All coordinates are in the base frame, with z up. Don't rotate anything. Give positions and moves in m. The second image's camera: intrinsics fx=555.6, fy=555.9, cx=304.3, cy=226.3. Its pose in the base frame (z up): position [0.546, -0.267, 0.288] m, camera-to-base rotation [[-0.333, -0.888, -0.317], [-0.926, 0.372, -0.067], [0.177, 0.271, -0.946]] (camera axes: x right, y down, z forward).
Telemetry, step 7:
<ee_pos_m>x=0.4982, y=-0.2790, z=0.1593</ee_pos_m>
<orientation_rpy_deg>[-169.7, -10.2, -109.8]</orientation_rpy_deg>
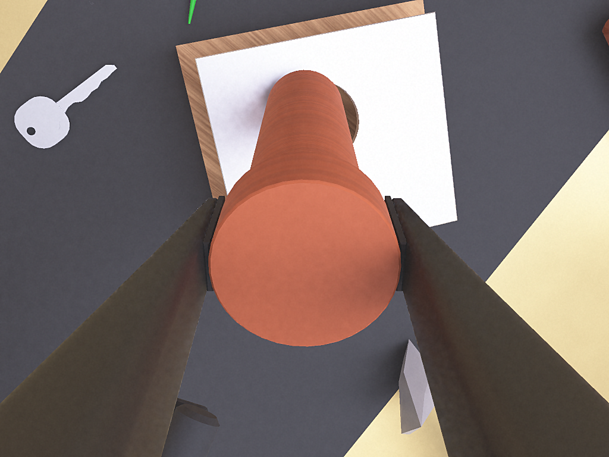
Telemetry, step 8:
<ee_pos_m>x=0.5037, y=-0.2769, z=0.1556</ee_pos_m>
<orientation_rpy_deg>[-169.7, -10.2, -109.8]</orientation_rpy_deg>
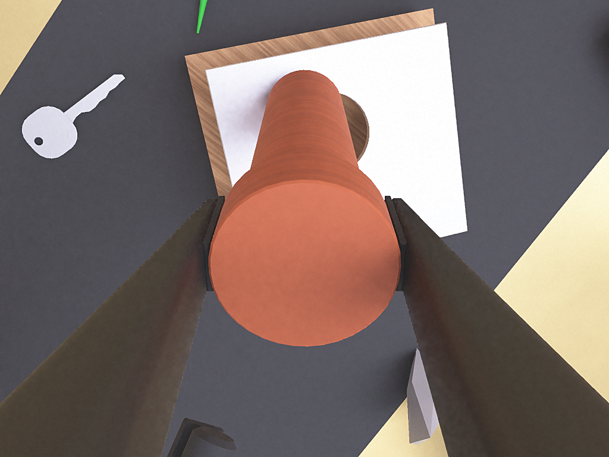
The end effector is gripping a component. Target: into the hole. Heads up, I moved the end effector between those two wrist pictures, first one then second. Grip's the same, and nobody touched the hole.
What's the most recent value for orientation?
[-169.7, -10.2, -109.8]
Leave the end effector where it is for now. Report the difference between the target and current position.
x=0.0000, y=0.0000, z=0.0000
